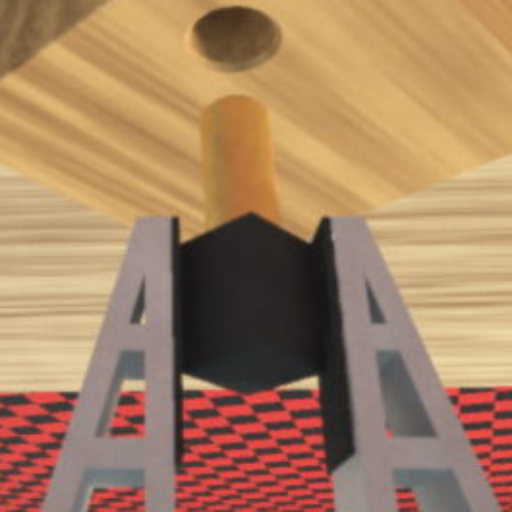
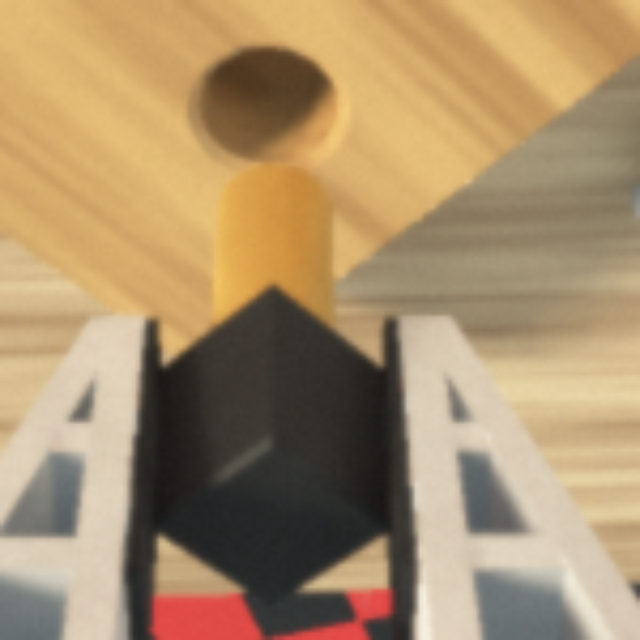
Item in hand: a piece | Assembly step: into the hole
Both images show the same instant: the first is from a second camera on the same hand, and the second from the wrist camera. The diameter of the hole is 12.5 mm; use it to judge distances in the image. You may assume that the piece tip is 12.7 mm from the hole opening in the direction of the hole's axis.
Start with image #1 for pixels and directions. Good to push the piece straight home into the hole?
Yes. It's lined up and straight, so slide it straight in.
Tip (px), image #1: [233, 110]
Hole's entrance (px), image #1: [232, 40]
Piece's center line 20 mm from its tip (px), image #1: [243, 237]
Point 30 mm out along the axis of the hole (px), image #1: [245, 219]
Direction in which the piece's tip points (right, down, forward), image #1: [-0.01, -0.85, 0.53]
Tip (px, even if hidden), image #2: [275, 201]
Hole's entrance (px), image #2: [268, 113]
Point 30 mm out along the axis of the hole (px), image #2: [269, 337]
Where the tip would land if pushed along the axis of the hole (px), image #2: [274, 113]
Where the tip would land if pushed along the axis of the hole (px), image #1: [229, 40]
